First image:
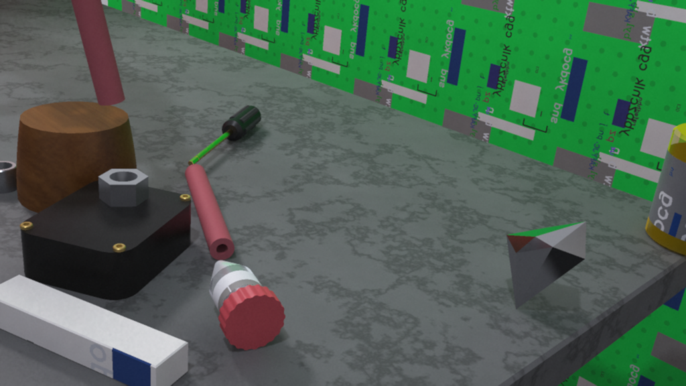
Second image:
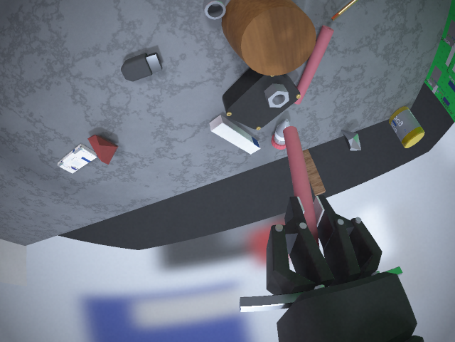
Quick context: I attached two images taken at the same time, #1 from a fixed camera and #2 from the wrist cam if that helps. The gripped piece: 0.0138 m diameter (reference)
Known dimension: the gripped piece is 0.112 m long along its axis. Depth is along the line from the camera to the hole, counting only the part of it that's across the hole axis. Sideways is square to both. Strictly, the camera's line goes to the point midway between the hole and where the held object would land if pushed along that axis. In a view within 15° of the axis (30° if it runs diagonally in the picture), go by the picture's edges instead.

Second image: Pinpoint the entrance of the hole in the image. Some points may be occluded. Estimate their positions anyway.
(278,99)
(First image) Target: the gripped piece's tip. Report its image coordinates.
(111,100)
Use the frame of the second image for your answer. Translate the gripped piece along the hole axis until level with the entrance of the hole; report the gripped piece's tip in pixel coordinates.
(274,100)
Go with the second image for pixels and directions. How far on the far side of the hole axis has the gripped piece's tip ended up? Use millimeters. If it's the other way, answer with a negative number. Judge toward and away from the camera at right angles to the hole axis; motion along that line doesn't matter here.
-2.6
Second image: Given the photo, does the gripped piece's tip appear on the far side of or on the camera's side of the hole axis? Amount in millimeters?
2.6 mm to the camera's side
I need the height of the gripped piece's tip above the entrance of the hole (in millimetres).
43.3
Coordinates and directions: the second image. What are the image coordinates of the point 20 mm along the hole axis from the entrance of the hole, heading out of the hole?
(285,112)
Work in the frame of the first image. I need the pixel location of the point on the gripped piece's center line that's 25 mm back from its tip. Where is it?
(100,54)
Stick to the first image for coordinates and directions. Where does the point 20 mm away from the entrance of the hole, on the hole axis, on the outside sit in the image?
(122,142)
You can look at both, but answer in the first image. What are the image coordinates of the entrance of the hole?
(123,176)
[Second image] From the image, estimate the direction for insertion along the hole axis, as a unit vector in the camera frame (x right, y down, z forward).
[-0.20, -0.86, 0.46]
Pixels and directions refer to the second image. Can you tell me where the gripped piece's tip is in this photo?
(290,130)
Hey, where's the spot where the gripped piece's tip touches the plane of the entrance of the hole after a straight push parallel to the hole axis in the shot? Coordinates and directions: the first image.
(114,177)
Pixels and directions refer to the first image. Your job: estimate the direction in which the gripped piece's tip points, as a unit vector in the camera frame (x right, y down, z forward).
[0.10, 0.89, 0.45]
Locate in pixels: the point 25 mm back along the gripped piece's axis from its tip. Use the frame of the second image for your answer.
(295,153)
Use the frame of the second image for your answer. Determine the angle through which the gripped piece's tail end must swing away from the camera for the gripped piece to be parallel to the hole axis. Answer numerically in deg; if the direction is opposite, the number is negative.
+6.8
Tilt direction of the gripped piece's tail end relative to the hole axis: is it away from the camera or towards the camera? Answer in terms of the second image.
towards
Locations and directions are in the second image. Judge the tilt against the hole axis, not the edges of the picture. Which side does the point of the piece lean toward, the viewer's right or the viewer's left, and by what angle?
The viewer's right, 9.3°
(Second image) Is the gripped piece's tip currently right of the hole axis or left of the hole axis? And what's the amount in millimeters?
4.3 mm left
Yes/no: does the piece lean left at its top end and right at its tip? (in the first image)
yes
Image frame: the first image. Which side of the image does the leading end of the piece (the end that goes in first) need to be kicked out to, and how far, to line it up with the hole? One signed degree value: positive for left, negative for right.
11.5°
